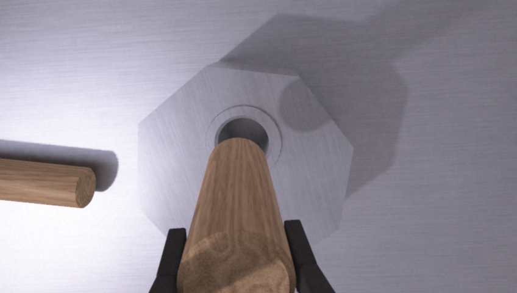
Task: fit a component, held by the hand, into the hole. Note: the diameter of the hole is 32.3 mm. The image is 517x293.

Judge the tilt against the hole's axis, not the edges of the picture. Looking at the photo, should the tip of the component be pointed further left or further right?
It should be pointed further right.
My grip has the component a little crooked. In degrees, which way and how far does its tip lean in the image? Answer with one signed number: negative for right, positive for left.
4.5°
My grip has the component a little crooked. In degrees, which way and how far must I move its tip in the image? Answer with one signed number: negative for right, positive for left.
-4.5°
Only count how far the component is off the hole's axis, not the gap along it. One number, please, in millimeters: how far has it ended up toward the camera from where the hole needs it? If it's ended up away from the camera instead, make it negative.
-1.4 mm
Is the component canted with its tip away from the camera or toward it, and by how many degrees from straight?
Tip away from the camera, 2.8°
